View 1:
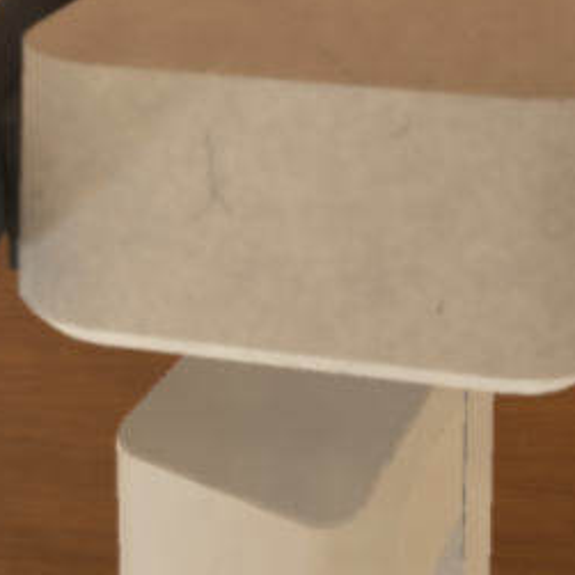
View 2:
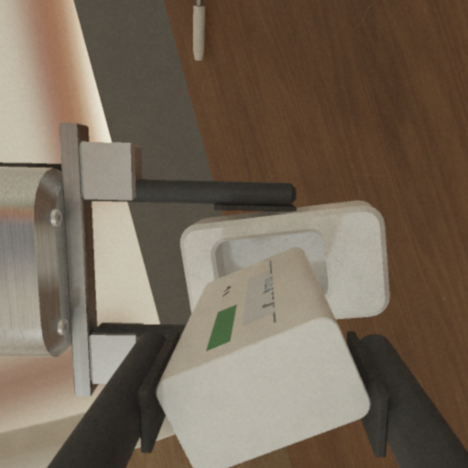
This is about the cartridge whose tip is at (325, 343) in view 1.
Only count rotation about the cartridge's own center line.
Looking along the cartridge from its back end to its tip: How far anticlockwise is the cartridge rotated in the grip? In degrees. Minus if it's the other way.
24

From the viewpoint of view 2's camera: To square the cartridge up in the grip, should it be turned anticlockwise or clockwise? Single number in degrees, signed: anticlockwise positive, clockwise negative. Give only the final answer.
-24
